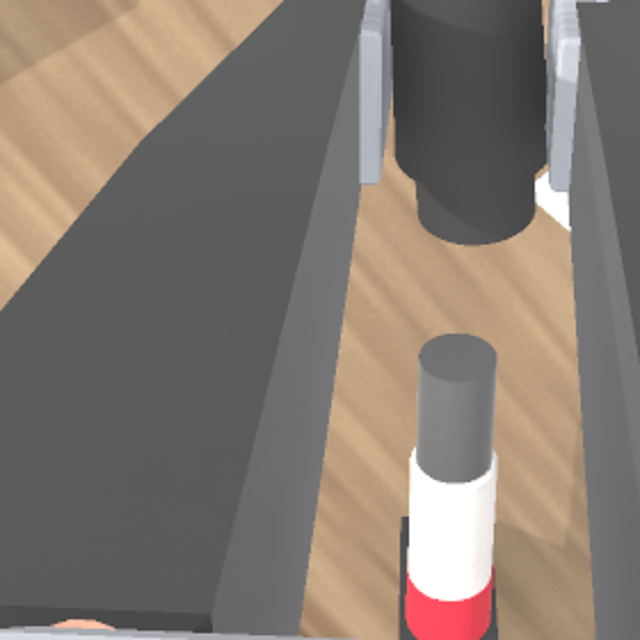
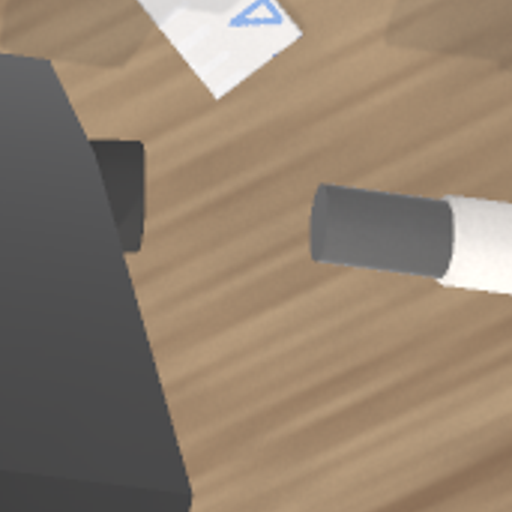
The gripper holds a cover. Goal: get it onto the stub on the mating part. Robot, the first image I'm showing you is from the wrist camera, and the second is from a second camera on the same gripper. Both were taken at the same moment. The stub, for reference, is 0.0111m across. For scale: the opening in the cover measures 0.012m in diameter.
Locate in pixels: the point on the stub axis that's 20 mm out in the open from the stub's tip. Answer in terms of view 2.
[181, 203]
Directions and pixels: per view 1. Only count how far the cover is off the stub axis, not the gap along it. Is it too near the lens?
Yes
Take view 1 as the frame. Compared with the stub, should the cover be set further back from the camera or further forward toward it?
Further back
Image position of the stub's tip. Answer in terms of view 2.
[318, 222]
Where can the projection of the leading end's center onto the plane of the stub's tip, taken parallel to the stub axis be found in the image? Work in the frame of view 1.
[469, 373]
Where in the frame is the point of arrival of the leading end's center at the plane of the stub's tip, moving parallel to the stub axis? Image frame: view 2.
[324, 222]
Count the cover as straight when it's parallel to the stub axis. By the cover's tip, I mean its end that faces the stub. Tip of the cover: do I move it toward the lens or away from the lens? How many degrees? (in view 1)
Toward the lens, 3°
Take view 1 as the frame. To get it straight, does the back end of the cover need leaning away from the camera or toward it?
Away from the camera
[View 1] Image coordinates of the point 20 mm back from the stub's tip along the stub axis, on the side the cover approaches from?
[462, 237]
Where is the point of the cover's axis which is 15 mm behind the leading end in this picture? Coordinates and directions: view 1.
[471, 113]
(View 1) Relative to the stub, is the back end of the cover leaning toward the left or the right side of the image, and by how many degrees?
Toward the left side, 5 degrees
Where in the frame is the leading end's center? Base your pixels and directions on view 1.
[476, 211]
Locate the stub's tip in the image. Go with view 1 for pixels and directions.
[457, 357]
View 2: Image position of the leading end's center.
[140, 196]
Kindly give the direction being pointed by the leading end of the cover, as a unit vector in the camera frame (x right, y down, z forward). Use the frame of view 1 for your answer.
[0.05, 0.88, 0.47]
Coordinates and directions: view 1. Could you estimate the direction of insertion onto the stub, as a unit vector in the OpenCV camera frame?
[-0.03, 0.90, 0.43]
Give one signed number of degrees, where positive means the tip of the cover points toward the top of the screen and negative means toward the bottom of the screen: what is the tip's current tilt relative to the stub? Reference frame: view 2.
5
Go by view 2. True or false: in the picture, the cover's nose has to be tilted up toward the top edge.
False
